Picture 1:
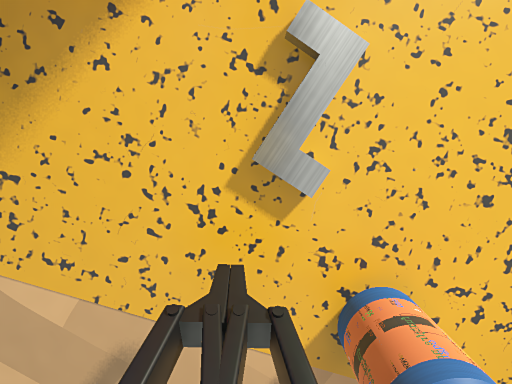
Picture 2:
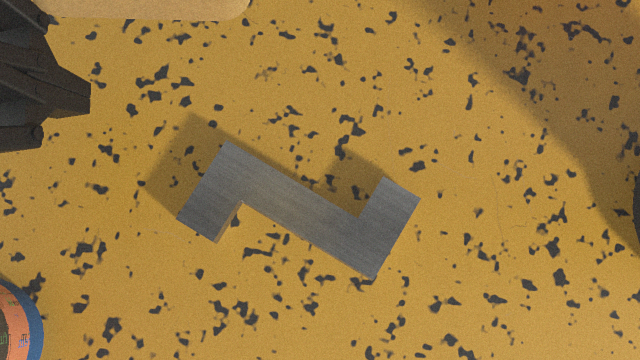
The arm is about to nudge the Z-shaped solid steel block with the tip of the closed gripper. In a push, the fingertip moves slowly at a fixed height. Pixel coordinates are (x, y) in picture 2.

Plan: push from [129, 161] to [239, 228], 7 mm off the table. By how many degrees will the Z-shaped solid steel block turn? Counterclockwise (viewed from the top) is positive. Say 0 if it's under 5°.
16
